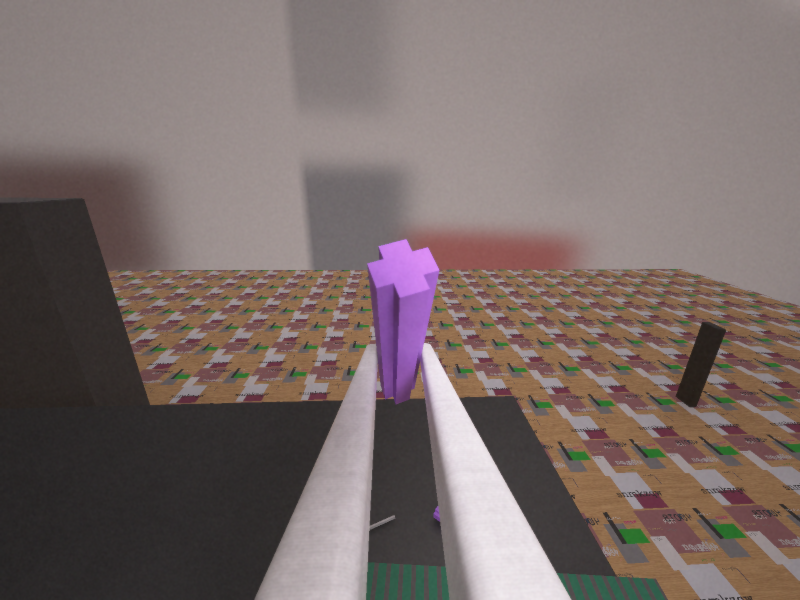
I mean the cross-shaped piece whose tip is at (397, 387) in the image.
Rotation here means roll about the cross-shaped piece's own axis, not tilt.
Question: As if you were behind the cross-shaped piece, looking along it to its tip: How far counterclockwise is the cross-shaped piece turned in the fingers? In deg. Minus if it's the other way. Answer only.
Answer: 19
